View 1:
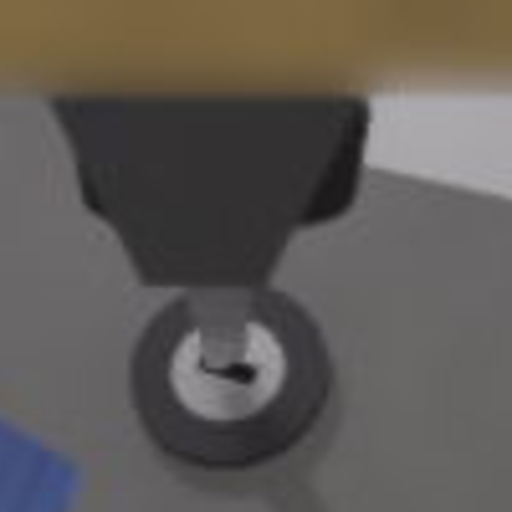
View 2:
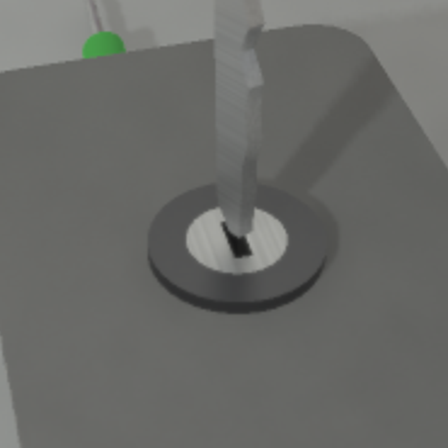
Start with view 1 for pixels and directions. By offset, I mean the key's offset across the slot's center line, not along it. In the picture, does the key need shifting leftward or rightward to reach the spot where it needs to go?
It needs shifting rightward.

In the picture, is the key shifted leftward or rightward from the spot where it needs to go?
It's shifted leftward.

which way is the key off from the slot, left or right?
left

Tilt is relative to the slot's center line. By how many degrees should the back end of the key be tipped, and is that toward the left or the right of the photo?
7°, toward the left.

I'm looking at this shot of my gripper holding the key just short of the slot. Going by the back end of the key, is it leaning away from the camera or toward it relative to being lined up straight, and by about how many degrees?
Toward the camera, 6°

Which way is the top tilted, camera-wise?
Toward the camera.

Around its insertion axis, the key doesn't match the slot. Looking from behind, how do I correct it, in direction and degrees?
Clockwise by 21°
